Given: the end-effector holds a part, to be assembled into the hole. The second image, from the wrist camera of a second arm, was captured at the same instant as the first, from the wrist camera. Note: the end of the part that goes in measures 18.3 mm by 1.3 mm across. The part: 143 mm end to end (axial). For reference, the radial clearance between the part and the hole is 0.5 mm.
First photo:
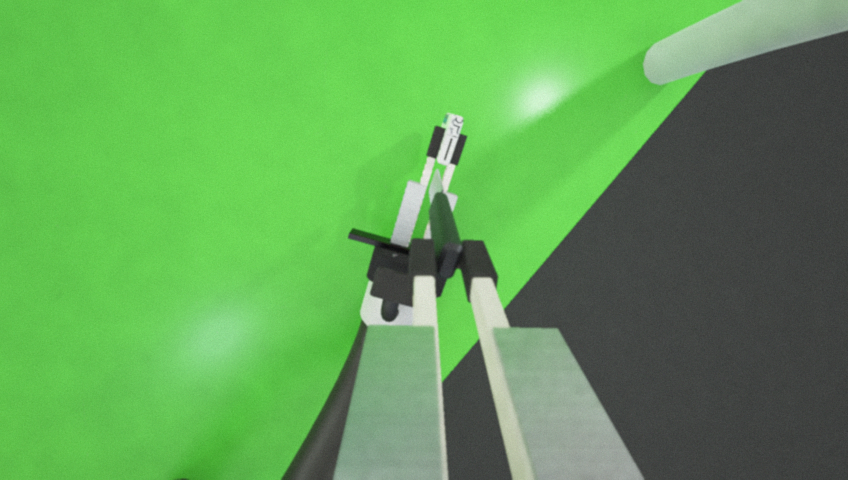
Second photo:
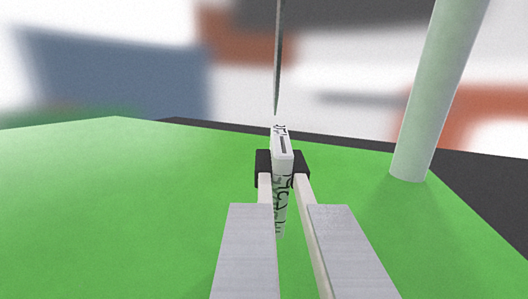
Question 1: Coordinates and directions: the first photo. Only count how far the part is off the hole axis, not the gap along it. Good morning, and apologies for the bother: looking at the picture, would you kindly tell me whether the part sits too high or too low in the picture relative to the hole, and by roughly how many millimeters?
Too low, by 19 mm
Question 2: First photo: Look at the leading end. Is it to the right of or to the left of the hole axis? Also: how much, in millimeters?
Left, 14 mm
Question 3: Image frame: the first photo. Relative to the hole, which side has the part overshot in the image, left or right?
Left
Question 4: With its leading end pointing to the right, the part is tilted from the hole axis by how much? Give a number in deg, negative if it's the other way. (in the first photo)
0.2
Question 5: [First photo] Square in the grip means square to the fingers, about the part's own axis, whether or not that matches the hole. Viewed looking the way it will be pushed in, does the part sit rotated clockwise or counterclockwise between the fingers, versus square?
clockwise
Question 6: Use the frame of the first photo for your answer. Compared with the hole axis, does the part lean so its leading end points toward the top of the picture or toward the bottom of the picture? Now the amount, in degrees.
Up, 0.7°
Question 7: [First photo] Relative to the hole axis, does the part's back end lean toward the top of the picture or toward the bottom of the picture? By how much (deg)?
Down, 0.7°
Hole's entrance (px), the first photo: (448, 149)
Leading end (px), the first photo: (433, 178)
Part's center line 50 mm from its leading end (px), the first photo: (436, 195)
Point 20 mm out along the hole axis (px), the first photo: (450, 152)
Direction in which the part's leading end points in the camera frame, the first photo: [-0.01, -0.41, 0.91]
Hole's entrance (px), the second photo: (282, 144)
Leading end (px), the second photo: (274, 109)
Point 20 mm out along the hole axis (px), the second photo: (286, 109)
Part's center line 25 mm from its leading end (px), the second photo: (278, 33)
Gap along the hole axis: 27 mm
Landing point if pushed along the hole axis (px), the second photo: (270, 167)
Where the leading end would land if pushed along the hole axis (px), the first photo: (431, 171)
